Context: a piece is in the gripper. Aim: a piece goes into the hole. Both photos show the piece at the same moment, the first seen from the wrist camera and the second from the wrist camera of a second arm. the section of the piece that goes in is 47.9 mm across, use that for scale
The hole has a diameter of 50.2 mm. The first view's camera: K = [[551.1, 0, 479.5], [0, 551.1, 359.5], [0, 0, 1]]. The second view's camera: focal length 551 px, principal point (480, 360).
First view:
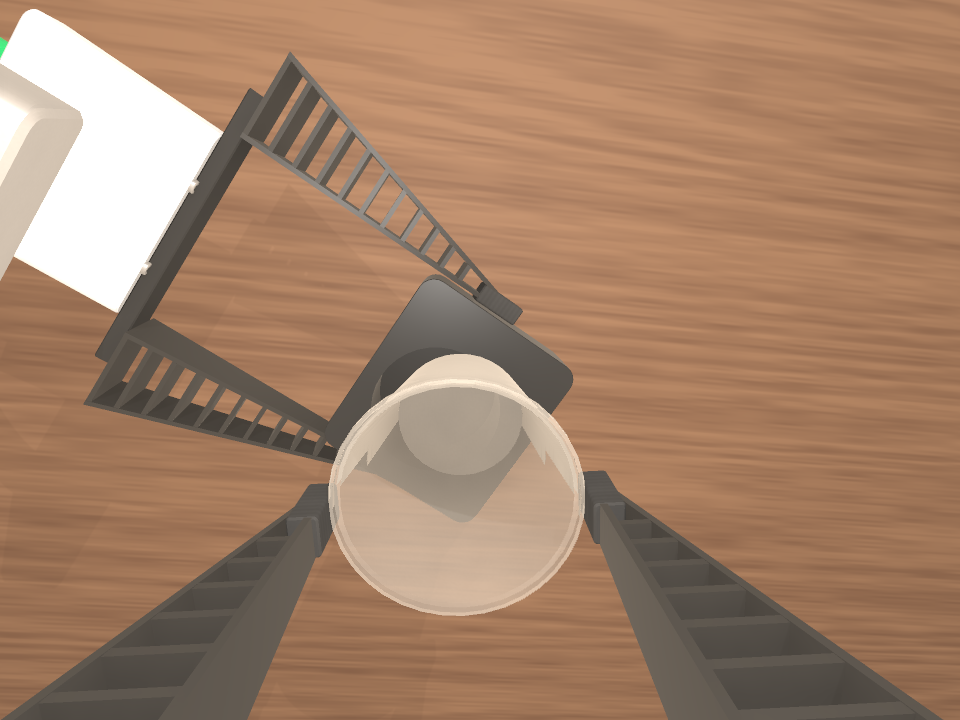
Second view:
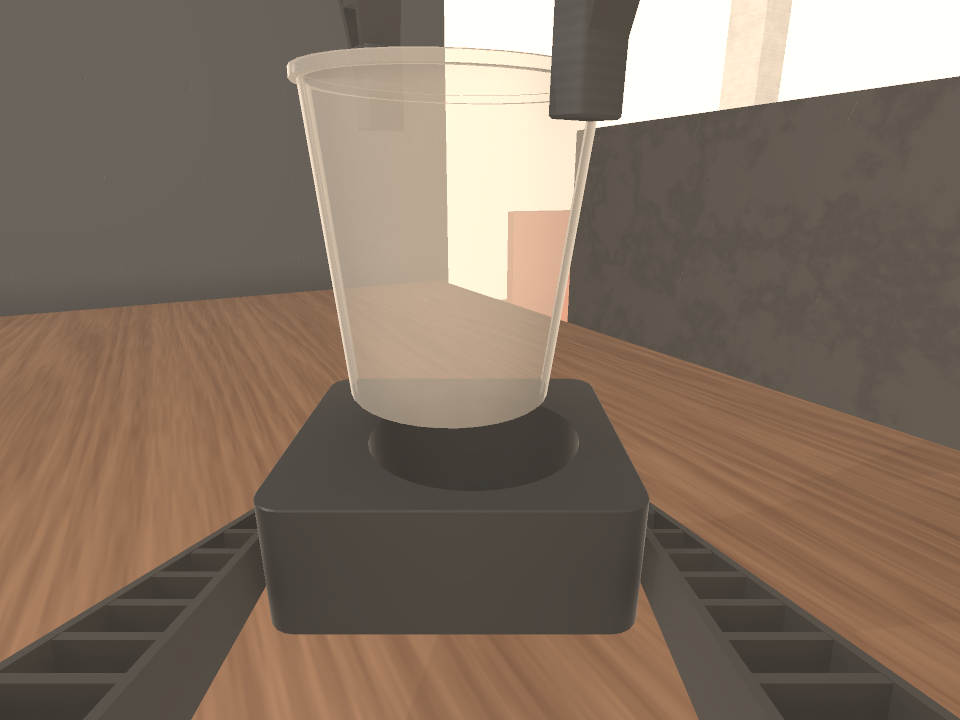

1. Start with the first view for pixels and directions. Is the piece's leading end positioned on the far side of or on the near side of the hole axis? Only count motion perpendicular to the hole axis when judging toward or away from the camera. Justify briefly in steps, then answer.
The first view: leading end at (460, 416), hole at (435, 410)
The second view: leading end at (450, 384), hole at (473, 434)
Let g be the gap along the axis, d the offset away from the first view's camera, and s the offset to the right in the first view
s ≈ 9.4 mm
In the first view it looks 1.5 mm out along the axis: 0.3 g + 0.95 d - 0.07 s = 1.5
In the second view it looks 12.3 mm out along the axis: 0.9 g + 0.24 d + 0.38 s = 12.3
Solving: g = 9.9 mm, d = -0.9 mm
So: near side
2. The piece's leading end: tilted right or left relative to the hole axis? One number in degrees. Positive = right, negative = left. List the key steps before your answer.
Leading end at (460, 416)
50 mm back along its center line: (458, 472)
If it were straight, that would be at (463, 471)
The difference has a component of 4.8 px left
At about 3.53 px/mm, that's 4.8 / 3.53 = 1.4 mm
Its tail end leans asin(1.4 / 50) = 2° that way, so its leading end points right
So: +2
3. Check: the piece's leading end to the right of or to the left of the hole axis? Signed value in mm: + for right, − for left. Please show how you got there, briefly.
Leading end at (460, 416), hole at (435, 410)
Gap along the axis ≈ 10.0 mm
Pushed straight in, it lands at (460, 408)
Its miss has a component of 24.2 px right
Scale that way ≈ 2.57 px/mm
Offset = 24.2 / 2.57 = 9.4 mm
So: +9.4
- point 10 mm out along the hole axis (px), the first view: (435, 418)
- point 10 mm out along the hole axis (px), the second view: (473, 396)
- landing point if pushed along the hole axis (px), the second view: (450, 421)
